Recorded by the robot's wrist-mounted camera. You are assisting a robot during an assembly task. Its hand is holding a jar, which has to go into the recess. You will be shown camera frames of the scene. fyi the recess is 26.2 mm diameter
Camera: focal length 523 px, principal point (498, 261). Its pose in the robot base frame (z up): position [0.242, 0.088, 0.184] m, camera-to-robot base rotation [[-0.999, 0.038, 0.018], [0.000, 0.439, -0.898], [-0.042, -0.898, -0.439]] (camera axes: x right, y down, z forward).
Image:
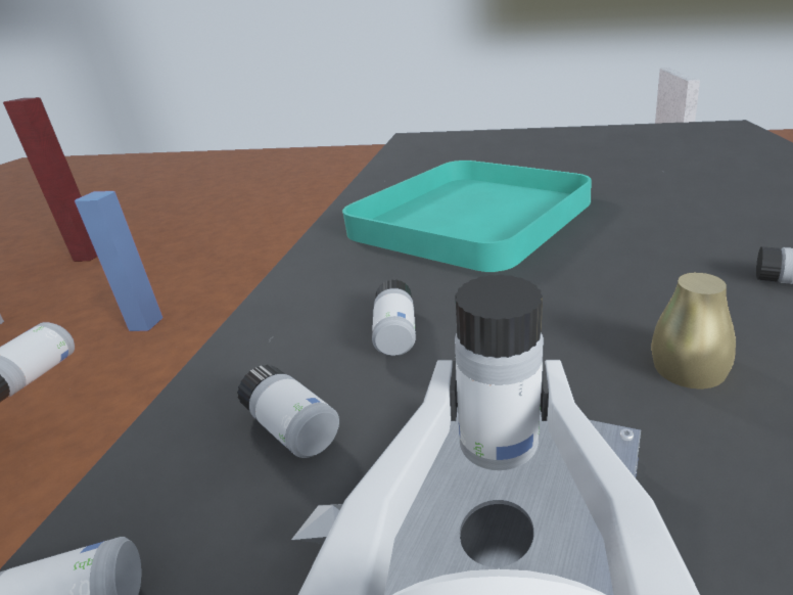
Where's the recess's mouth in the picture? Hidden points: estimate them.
(496, 531)
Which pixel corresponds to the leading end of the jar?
(498, 443)
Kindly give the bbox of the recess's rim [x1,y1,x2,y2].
[459, 499, 533, 567]
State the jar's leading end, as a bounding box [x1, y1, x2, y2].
[466, 419, 531, 469]
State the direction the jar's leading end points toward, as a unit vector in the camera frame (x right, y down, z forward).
[0.00, 0.89, 0.45]
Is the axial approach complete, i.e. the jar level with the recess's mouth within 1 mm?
No
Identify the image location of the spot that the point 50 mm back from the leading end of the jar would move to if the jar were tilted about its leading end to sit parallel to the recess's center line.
(491, 308)
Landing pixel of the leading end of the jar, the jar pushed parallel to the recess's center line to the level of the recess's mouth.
(503, 530)
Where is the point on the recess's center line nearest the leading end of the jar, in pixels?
(491, 444)
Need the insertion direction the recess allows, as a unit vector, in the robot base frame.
[0.00, 0.00, -1.00]
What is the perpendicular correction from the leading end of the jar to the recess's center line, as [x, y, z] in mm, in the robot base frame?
[2.5, 0.1, 0.0]
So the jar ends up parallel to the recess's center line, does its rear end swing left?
Yes
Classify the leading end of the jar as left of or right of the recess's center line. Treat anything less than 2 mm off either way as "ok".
Right
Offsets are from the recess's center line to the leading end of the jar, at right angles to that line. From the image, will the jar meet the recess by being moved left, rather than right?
Yes
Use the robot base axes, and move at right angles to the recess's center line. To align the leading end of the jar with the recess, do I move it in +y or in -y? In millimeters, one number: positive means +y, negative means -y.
0.1
